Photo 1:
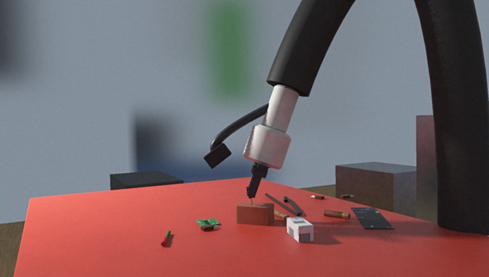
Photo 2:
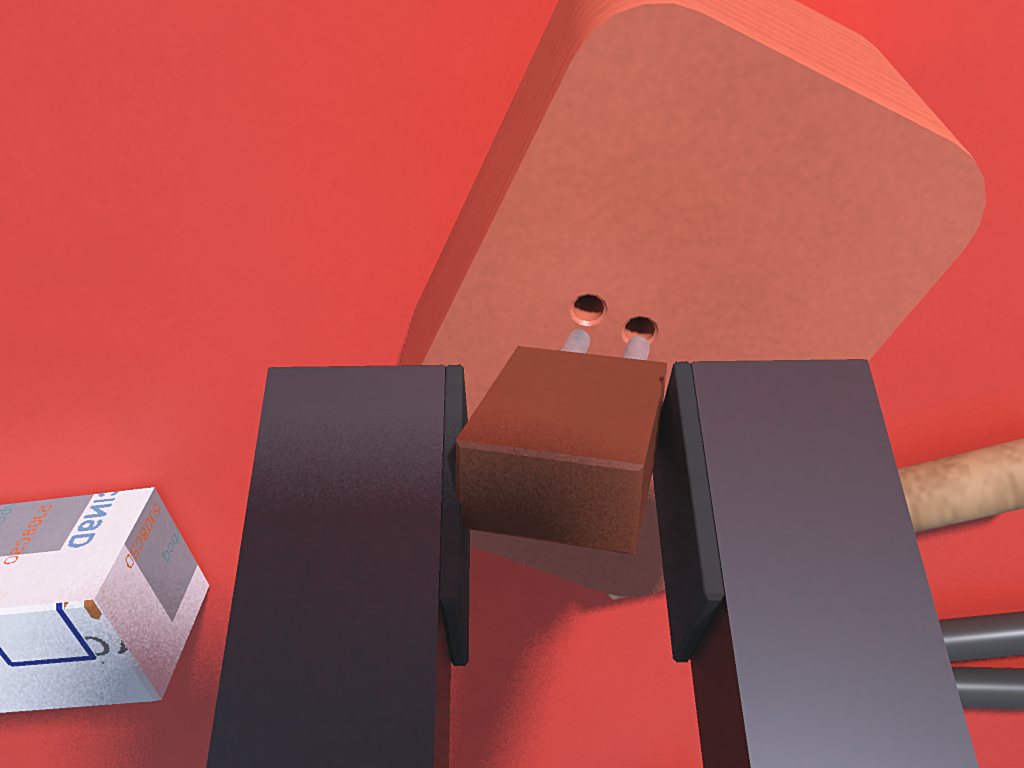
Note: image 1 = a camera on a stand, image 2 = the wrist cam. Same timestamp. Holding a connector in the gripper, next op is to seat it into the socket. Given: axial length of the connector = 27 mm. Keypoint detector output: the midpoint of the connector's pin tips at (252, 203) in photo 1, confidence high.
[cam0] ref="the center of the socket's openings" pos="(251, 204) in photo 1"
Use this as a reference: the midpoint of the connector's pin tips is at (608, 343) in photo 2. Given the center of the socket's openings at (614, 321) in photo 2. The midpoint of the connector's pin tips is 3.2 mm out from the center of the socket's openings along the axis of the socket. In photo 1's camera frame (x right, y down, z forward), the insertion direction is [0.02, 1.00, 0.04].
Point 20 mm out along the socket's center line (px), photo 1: (251, 192)
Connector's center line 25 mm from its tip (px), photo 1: (248, 188)
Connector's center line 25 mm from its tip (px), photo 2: (551, 482)
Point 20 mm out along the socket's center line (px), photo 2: (624, 472)
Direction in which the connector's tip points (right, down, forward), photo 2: [0.23, -0.38, 0.90]
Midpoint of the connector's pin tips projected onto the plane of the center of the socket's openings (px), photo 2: (607, 323)
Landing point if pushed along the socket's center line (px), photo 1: (252, 204)
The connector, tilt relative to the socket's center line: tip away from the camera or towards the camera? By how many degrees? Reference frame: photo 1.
Away, 11 deg
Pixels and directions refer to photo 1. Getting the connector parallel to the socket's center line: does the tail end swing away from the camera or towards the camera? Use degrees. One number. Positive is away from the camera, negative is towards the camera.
11
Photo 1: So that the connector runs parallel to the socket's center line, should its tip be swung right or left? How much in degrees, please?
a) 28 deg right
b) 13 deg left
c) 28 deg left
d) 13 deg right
b
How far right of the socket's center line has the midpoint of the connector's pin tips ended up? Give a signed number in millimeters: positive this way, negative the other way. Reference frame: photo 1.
0.3
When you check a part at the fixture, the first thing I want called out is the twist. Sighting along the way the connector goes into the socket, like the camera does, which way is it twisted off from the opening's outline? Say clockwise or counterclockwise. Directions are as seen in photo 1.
counterclockwise
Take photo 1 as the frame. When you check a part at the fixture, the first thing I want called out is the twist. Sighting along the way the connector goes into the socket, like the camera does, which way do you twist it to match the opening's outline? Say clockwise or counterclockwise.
clockwise
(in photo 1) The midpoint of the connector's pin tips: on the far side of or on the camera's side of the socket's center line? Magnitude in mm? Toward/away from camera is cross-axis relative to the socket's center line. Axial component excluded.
Camera's side, 0.6 mm
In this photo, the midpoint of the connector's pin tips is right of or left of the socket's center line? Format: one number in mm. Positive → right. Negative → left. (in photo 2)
-0.6
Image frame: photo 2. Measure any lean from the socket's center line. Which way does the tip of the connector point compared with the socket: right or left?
Right
